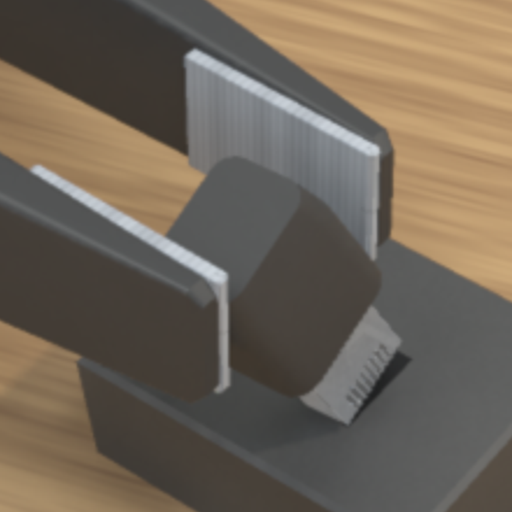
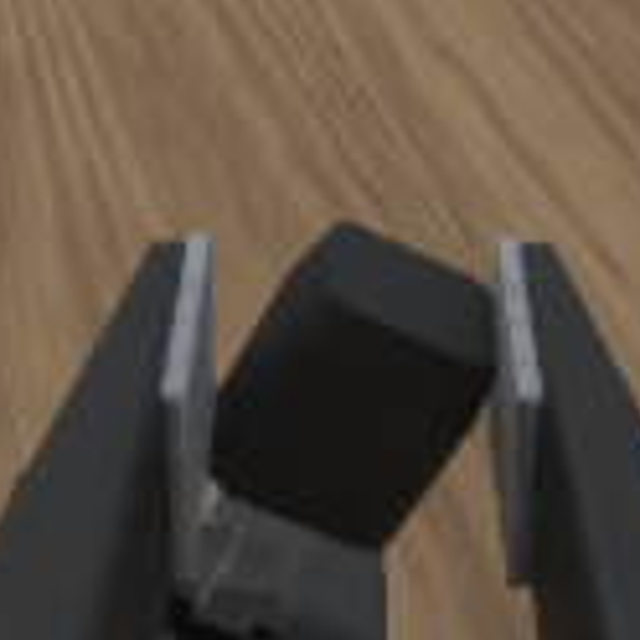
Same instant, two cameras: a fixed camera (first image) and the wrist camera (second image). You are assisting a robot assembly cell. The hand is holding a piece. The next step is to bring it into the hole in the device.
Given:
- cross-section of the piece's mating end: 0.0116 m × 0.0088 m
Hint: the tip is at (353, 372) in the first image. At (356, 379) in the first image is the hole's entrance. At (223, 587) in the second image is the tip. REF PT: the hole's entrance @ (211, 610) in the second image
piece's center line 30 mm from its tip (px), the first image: (250, 256)
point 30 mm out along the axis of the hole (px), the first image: (335, 203)
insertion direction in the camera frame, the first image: [0.02, 0.71, 0.70]
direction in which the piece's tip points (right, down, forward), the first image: [0.31, 0.49, 0.81]
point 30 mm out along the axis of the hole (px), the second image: (240, 323)
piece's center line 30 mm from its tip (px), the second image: (379, 349)
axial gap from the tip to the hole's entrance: 2.4 mm
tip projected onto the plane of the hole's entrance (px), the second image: (221, 608)
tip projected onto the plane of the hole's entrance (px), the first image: (355, 386)
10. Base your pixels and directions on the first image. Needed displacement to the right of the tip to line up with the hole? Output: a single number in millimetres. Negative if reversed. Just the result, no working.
0.2
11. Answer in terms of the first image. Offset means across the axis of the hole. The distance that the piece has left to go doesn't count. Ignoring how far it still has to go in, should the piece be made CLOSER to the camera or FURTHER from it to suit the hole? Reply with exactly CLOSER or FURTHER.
FURTHER
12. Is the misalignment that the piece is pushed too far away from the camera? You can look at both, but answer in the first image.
No
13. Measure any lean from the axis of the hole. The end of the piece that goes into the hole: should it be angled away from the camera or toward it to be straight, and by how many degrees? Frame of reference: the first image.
Toward the camera, 11°
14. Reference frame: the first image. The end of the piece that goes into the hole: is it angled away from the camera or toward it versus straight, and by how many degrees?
Away from the camera, 11°
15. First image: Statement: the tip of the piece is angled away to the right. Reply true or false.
true
